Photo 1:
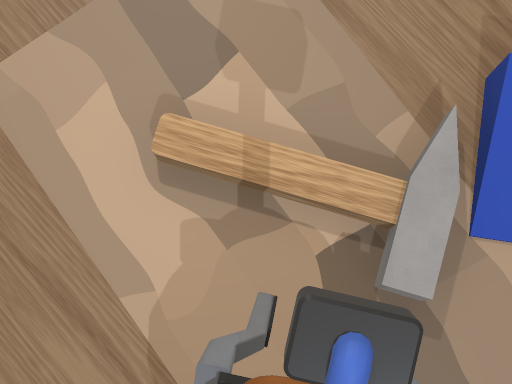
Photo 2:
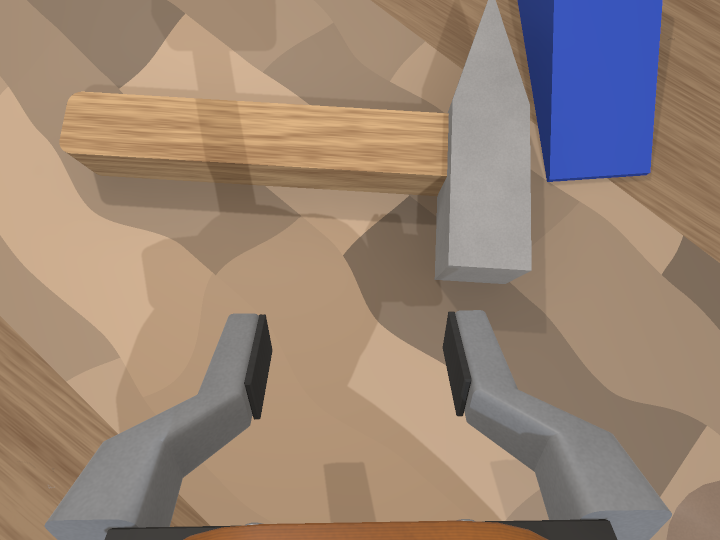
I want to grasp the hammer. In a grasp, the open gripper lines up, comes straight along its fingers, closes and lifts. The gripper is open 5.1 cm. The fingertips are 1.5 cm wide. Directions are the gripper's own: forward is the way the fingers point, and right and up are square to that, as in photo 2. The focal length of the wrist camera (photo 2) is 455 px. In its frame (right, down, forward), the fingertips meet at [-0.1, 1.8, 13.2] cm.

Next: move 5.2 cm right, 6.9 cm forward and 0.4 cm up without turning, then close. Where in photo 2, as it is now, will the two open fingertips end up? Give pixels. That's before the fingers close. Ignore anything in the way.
[421, 197] and [547, 195]

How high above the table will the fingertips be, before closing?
2.2 cm

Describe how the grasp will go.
It's held firmly, and lifts cleanly.

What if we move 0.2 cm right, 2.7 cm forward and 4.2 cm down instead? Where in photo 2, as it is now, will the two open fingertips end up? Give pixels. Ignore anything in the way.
[299, 356] and [428, 354]

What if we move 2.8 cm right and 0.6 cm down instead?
[364, 343] and [534, 341]

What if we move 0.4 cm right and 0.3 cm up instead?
[282, 325] and [459, 322]

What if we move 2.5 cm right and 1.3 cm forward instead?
[354, 301] and [517, 298]

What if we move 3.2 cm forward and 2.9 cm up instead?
[271, 190] and [438, 188]

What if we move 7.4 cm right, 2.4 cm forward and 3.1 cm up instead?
[521, 194] and [696, 191]

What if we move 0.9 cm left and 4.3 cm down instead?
[259, 417] and [405, 415]

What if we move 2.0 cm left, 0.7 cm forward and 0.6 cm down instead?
[211, 330] and [375, 327]
